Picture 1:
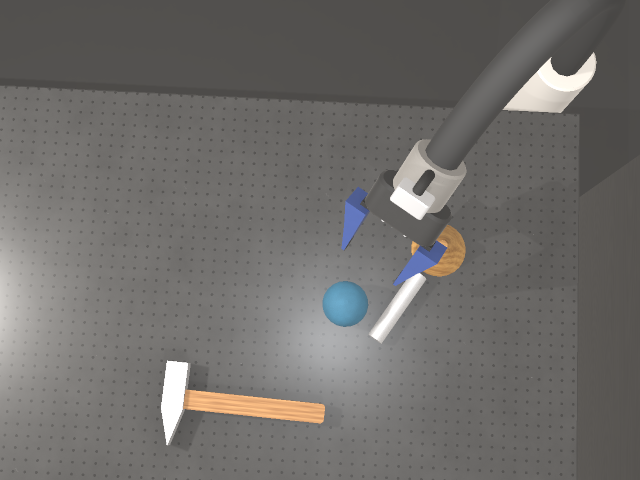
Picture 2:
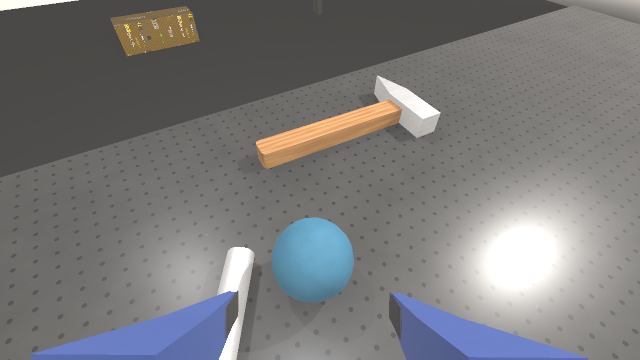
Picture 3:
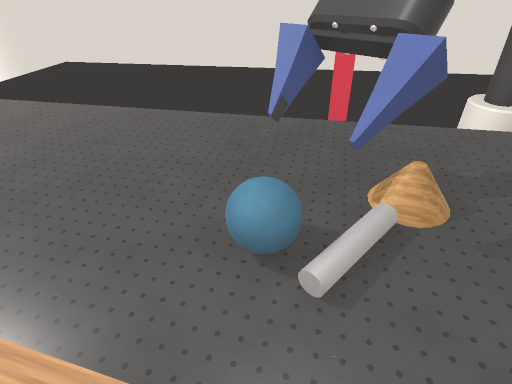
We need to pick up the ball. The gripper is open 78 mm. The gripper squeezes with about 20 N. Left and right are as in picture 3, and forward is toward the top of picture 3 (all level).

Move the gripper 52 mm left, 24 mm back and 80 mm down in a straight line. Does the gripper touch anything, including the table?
Yes.
